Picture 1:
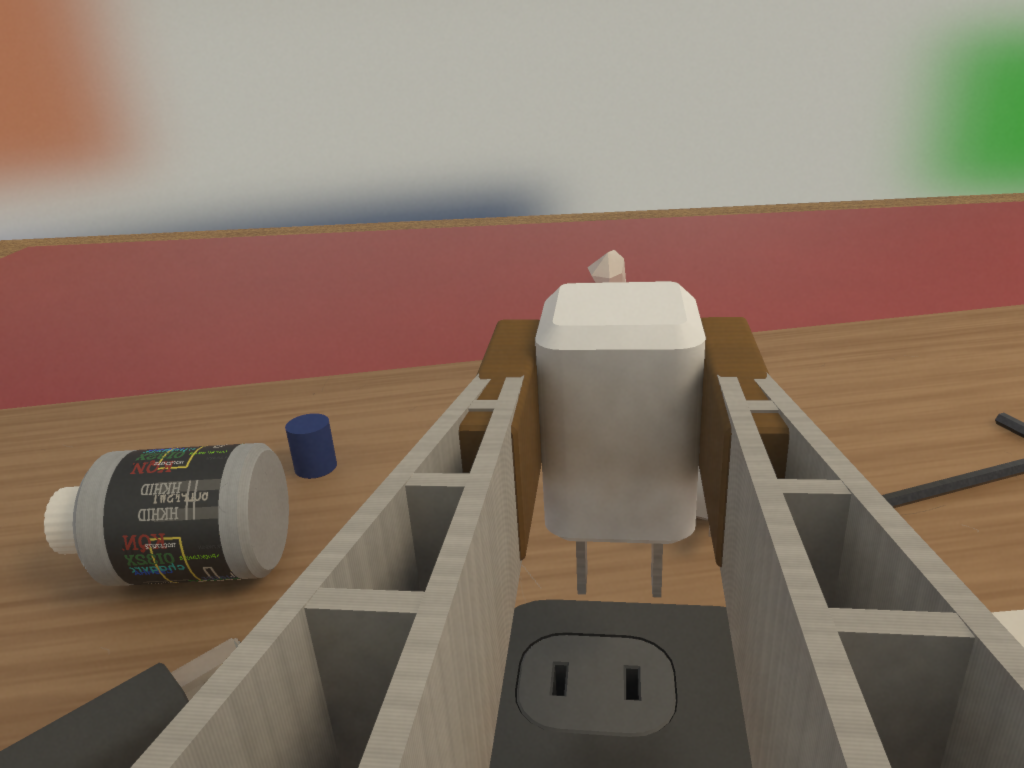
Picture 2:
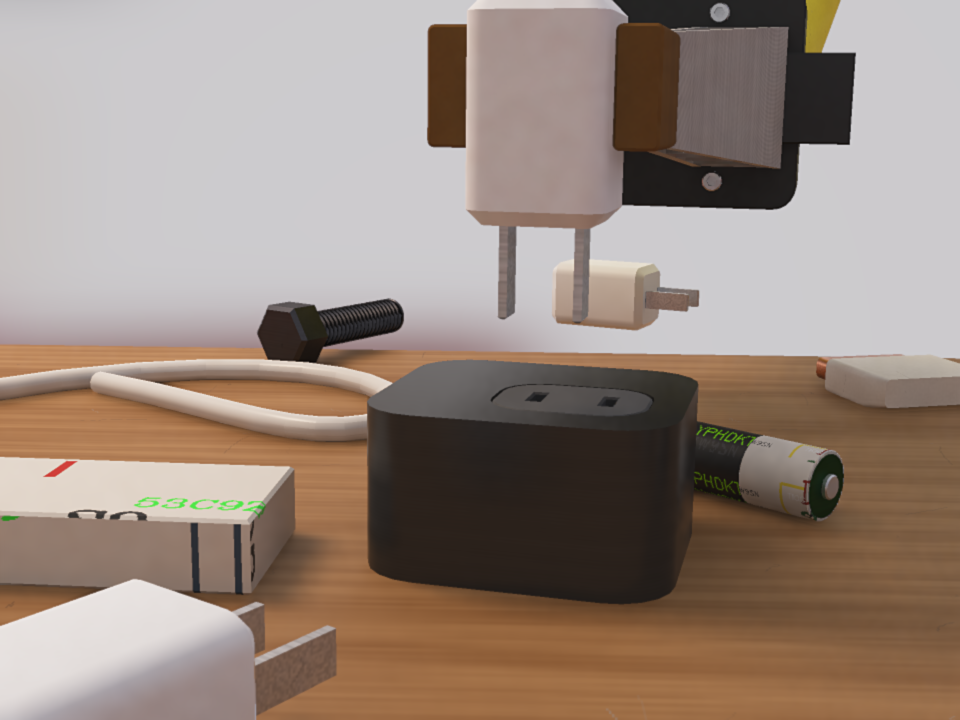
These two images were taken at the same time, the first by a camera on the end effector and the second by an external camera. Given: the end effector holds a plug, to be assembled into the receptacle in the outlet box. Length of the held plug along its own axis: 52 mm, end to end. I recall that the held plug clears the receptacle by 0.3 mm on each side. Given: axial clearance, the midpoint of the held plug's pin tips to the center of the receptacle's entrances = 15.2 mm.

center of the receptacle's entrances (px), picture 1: (595, 680)
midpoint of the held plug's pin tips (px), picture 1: (619, 585)
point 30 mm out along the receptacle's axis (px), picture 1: (593, 541)
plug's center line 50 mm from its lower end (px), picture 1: (619, 316)
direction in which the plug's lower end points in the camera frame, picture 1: [0.06, 0.90, 0.43]
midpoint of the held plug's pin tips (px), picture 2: (543, 318)
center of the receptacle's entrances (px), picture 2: (572, 399)
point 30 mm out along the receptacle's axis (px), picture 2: (577, 227)
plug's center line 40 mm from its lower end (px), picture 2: (548, 75)
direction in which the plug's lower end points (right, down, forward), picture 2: [-0.01, 0.98, 0.19]
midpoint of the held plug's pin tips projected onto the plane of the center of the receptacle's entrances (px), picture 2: (541, 406)
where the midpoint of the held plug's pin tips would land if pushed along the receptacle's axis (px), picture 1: (619, 650)
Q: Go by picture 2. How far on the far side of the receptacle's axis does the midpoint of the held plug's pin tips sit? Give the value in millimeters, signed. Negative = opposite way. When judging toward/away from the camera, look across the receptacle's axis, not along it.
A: -6.4
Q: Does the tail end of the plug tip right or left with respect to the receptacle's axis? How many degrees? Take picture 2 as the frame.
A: 0°
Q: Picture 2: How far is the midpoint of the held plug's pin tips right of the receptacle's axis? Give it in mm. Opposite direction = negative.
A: -5.4
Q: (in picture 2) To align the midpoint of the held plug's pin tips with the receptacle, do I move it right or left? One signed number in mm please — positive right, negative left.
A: 5.4
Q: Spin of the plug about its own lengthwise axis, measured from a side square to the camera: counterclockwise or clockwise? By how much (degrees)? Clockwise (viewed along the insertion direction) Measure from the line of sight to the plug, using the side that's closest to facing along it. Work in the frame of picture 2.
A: clockwise, 12°
